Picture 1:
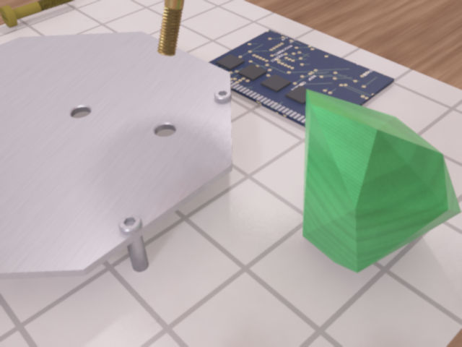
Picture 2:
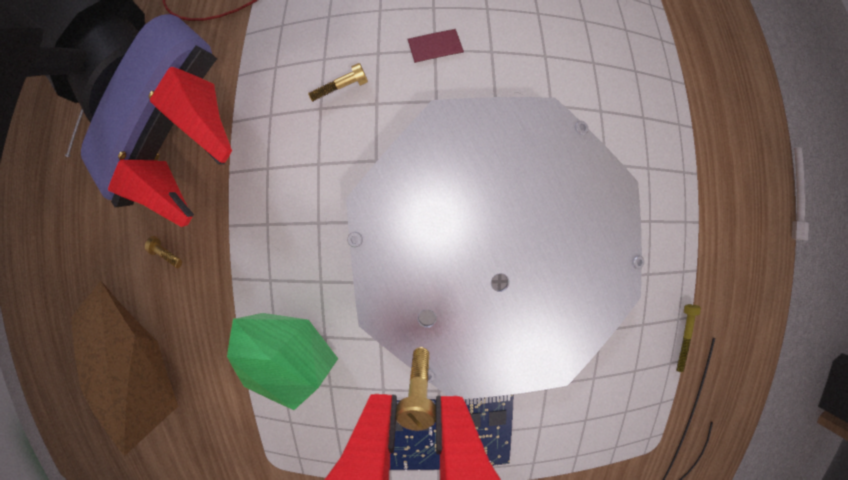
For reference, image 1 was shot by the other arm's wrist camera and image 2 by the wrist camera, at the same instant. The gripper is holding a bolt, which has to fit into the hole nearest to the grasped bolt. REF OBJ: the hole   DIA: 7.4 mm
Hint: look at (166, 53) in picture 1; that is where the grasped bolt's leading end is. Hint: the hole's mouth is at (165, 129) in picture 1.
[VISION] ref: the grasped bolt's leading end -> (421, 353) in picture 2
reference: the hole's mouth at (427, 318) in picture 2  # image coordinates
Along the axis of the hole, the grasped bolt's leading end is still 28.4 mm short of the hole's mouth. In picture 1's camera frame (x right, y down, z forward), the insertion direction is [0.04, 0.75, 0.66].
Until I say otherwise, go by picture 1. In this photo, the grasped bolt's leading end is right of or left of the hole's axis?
Right
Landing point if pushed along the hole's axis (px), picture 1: (176, 126)
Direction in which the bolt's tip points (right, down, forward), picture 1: [-0.22, 0.85, 0.48]

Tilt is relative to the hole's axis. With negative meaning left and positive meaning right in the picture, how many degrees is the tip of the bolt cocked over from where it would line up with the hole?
-17°
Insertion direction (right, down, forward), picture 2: [0.03, -0.06, 1.00]
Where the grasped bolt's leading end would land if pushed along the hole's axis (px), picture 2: (423, 327)

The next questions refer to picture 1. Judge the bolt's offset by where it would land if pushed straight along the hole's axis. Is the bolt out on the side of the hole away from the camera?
Yes

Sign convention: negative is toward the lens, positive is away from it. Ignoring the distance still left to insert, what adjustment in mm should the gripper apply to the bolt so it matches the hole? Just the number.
-1.0
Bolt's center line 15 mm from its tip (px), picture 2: (418, 384)
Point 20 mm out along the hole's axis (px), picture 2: (425, 334)

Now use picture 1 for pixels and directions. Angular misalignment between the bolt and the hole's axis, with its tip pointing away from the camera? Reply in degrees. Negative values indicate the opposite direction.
-9

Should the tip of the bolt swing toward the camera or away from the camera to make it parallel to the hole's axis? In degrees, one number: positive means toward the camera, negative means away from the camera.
-9
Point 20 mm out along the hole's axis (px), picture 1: (157, 79)
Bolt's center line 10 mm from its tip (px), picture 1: (171, 21)

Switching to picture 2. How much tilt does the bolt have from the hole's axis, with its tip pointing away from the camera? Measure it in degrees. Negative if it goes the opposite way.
-19

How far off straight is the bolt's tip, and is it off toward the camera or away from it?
19°, toward the camera

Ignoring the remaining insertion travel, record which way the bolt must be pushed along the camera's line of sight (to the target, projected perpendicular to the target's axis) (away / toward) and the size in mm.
Toward, 4.1 mm

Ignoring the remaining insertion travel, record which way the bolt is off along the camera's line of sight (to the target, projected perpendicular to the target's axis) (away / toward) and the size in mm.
Away, 4.1 mm
